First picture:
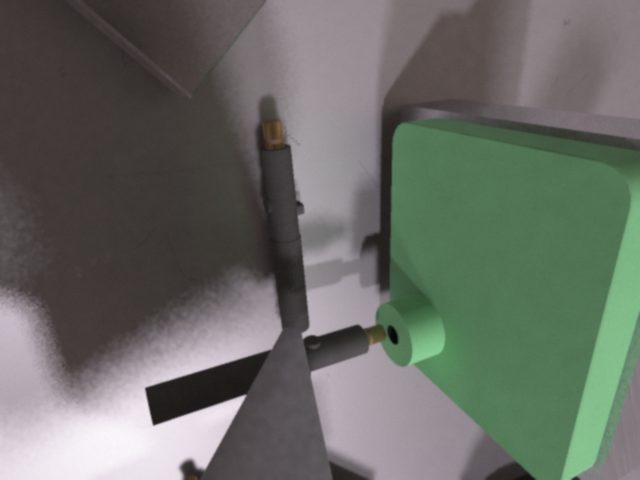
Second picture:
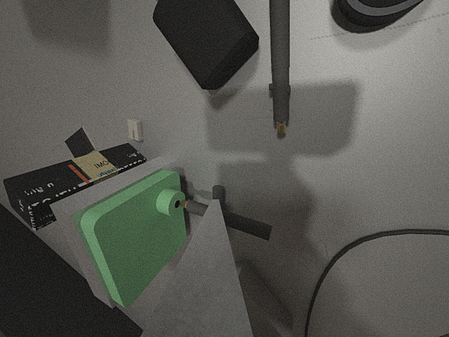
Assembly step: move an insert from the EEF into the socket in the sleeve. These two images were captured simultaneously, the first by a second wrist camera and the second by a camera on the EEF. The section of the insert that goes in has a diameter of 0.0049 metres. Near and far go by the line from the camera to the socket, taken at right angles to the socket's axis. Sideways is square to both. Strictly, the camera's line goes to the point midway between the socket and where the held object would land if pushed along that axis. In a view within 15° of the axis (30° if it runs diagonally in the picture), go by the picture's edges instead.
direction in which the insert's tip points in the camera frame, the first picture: [0.90, -0.20, 0.38]
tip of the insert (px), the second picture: [182, 203]
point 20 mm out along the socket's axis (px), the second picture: [202, 211]
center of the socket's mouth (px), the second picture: [177, 204]
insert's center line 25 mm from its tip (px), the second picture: [213, 213]
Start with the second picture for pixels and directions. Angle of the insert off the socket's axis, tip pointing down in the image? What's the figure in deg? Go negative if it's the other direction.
-1
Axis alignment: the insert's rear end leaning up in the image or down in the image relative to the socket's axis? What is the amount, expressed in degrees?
1° down
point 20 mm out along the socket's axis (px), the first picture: [327, 357]
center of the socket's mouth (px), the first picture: [392, 334]
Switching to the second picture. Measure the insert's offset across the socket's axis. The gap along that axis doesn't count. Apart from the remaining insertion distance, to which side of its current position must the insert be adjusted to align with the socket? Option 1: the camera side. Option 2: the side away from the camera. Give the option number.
1
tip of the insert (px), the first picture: [381, 332]
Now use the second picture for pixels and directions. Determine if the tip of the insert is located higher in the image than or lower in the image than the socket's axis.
higher
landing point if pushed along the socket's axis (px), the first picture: [387, 330]
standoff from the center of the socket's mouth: 2.0 mm
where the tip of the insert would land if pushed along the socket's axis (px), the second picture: [179, 202]
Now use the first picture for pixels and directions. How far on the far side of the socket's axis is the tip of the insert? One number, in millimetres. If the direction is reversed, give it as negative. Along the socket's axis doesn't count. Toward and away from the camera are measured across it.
1.8
